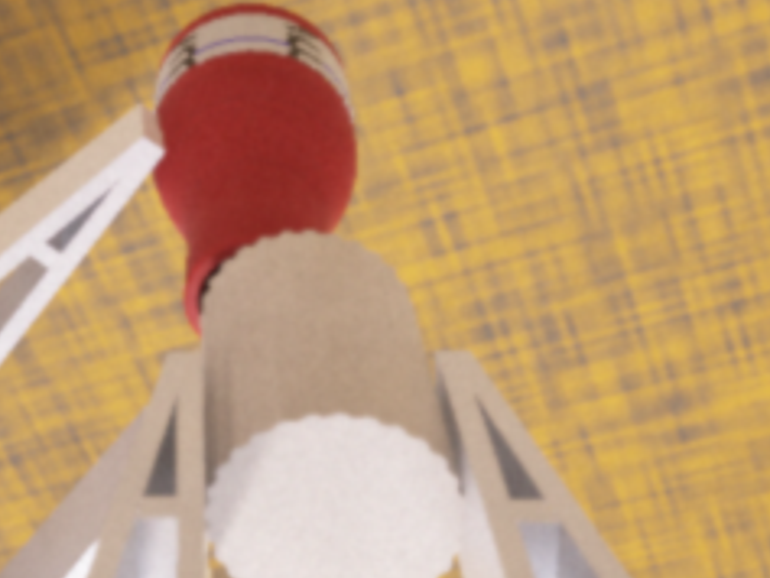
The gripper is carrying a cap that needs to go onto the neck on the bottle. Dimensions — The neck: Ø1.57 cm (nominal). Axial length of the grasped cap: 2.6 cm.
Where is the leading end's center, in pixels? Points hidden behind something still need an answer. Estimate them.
(306,320)

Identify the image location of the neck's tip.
(257,304)

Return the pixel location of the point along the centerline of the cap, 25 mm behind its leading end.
(333,511)

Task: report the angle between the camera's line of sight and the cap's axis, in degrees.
38°

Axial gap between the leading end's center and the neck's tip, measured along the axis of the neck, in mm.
2.8 mm

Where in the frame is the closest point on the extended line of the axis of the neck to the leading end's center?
(257,321)

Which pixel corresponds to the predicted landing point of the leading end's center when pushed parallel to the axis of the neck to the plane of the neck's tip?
(304,304)

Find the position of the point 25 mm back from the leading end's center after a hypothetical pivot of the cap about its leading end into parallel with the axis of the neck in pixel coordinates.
(322,511)

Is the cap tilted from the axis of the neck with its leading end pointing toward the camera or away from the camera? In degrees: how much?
0°

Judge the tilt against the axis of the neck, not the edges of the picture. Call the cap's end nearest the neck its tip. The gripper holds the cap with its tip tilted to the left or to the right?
The tip is tilted to the left.

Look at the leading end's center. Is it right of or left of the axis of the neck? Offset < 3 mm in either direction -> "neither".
right

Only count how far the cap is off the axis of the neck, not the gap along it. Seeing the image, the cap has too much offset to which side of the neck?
The right
